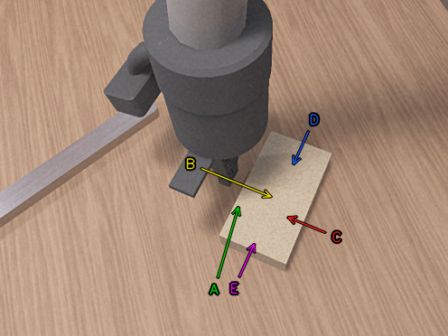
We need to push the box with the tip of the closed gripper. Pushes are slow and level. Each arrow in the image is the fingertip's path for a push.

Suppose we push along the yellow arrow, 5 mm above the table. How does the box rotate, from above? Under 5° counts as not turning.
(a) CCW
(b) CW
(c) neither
c

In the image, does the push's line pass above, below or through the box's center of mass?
Through it

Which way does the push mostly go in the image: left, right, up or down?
right

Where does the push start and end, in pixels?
From [201, 168] to [270, 196]
